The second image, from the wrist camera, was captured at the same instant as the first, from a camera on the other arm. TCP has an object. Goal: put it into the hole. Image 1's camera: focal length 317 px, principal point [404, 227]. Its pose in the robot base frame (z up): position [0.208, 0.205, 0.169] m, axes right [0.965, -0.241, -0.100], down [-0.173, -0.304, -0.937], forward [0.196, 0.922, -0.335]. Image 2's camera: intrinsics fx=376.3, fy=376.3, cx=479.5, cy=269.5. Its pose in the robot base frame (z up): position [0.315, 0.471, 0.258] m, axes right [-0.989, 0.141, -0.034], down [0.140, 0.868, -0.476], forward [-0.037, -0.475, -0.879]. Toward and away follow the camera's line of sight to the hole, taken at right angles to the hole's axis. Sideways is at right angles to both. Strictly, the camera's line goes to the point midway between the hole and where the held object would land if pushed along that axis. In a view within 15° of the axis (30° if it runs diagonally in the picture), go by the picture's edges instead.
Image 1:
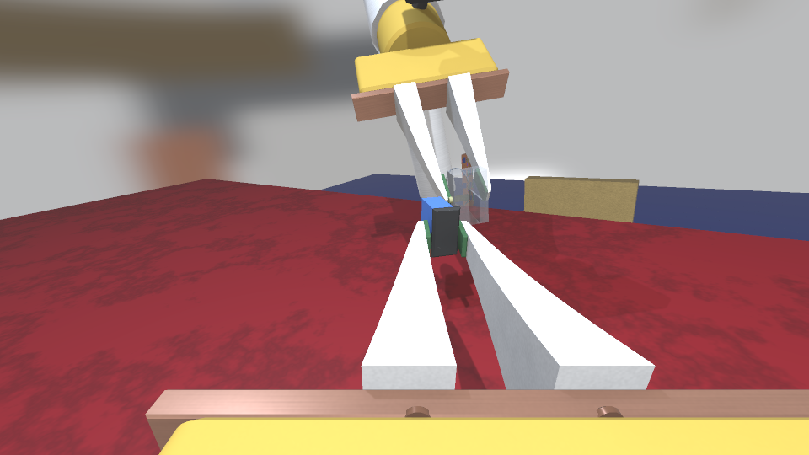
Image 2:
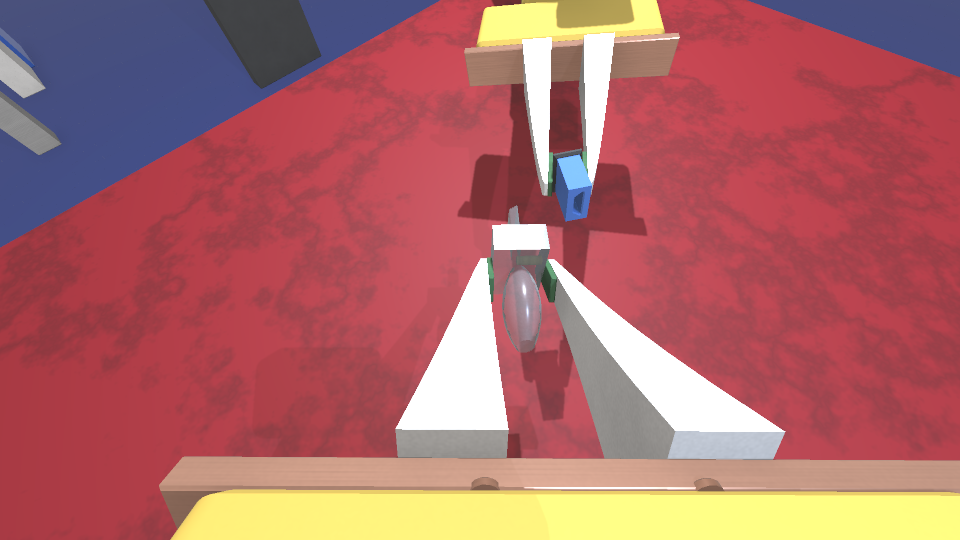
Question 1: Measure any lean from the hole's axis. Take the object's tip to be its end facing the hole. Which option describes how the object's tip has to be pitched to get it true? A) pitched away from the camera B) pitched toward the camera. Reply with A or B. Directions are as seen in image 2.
B
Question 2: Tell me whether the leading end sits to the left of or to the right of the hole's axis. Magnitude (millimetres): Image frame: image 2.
Left, 31 mm
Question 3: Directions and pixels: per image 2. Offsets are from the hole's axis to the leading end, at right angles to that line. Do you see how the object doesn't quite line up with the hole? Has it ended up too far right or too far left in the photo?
It's ended up too far left.
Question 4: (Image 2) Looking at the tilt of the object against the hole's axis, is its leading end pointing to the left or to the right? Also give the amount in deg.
Right, 6°
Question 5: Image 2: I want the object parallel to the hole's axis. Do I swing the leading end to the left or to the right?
Left
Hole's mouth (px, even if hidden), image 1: [430, 217]
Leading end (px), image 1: [482, 210]
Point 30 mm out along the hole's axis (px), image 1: [415, 201]
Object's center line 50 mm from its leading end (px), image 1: [457, 186]
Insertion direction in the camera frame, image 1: [0.25, 0.37, -0.90]
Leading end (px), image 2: [512, 216]
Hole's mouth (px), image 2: [578, 204]
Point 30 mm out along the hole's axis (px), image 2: [597, 255]
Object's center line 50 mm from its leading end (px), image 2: [521, 310]
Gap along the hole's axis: 0 mm
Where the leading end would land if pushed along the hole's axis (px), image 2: [511, 215]
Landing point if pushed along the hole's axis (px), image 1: [483, 210]
